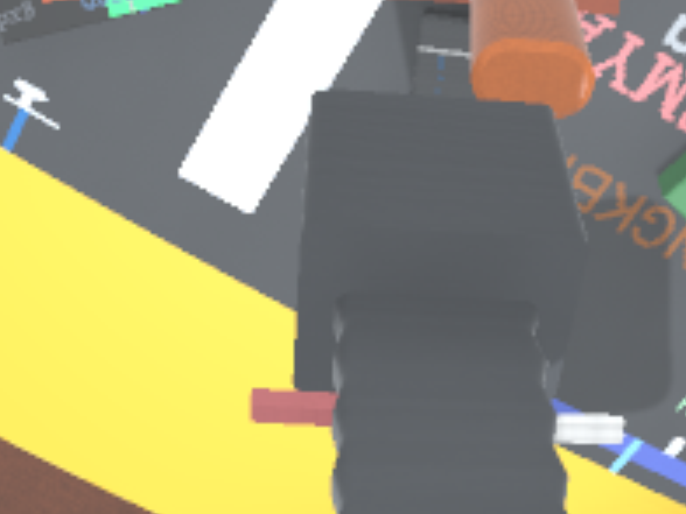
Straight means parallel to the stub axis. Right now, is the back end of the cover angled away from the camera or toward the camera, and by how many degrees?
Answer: Away from the camera, 9.5 degrees

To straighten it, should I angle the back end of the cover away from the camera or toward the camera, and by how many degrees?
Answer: Toward the camera, 9.5 degrees

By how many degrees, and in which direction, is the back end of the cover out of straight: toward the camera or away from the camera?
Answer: 9.5°, away from the camera

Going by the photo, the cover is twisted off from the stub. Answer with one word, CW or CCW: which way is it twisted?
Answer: CW

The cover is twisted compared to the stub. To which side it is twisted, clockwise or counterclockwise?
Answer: Clockwise

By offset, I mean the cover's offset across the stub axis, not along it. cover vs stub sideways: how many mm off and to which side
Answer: 12.6 mm, left

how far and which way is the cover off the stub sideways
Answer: 12.6 mm left

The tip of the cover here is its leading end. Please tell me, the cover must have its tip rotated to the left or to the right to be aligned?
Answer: To the right.

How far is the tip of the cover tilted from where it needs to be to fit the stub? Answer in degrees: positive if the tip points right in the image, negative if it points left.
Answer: -4.4°

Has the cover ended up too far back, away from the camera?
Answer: Yes

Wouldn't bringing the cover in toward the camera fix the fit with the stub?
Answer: Yes

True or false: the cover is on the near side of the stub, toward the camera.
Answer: False
